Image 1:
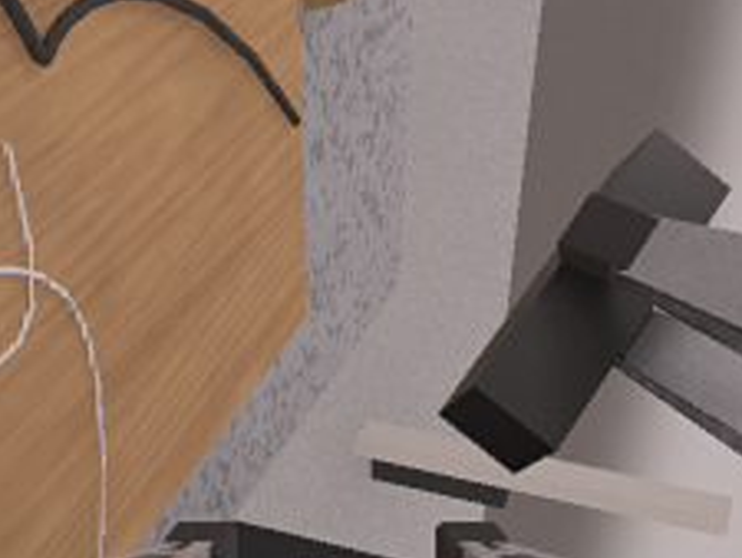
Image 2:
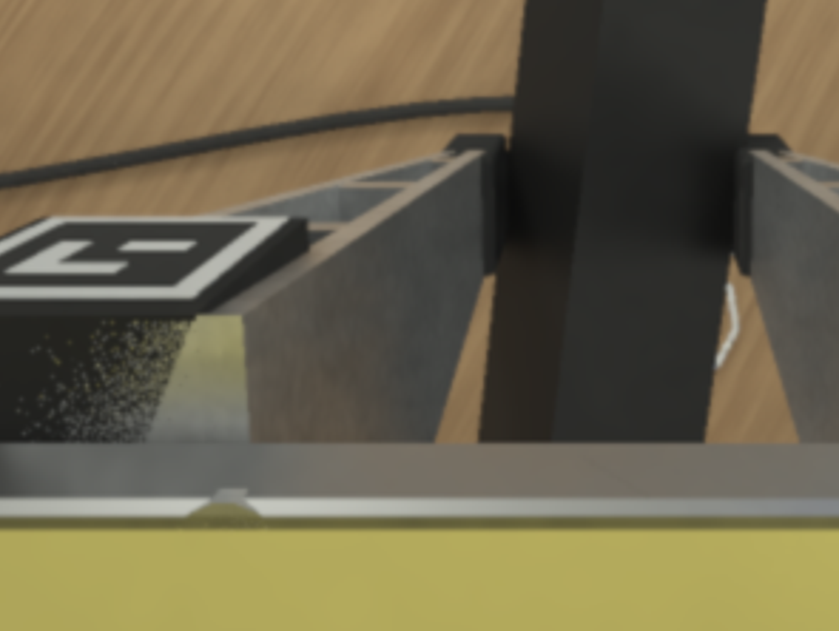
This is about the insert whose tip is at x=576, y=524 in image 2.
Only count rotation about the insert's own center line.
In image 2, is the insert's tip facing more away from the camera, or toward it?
away

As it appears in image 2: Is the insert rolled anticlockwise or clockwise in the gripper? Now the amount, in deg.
28.0° anticlockwise

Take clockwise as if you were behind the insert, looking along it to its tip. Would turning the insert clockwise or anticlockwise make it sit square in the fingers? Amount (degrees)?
28.0° clockwise

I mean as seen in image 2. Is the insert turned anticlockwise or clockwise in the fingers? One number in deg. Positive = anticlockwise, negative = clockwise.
28.0
